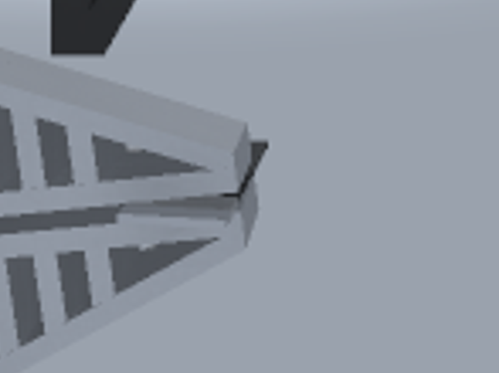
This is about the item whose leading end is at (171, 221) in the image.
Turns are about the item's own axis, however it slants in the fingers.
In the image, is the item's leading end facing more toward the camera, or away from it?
Toward
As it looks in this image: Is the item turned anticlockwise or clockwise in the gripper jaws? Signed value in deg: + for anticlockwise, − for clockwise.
-8
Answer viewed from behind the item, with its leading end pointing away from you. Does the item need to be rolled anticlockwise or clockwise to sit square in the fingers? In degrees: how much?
8 deg clockwise
